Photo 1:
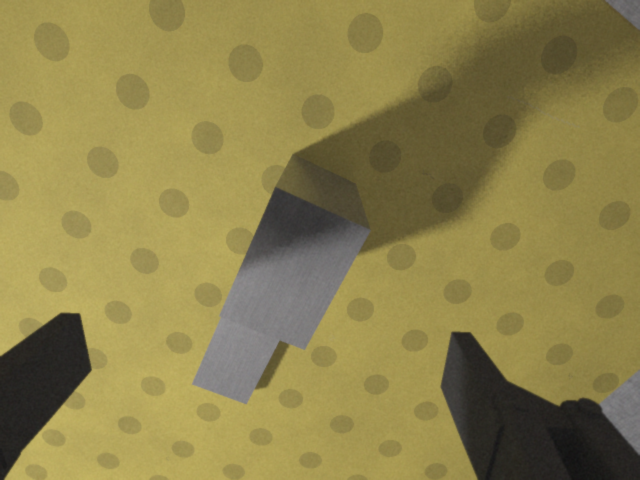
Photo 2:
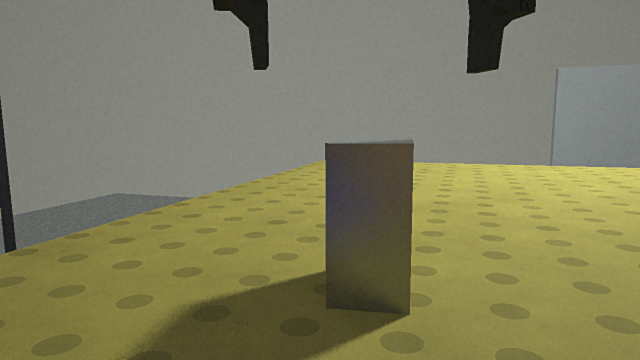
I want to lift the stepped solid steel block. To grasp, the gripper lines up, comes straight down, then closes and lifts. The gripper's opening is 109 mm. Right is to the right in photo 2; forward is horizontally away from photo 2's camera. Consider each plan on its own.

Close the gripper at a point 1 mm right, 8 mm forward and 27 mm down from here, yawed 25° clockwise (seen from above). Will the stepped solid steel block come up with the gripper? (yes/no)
no

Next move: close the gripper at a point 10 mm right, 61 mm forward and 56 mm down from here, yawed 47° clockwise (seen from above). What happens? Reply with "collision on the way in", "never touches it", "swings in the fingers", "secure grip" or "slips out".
never touches it
